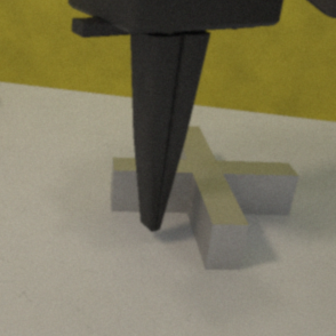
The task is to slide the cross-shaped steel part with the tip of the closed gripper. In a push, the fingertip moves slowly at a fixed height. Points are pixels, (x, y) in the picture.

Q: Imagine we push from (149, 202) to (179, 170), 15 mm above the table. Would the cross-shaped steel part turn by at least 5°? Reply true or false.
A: true
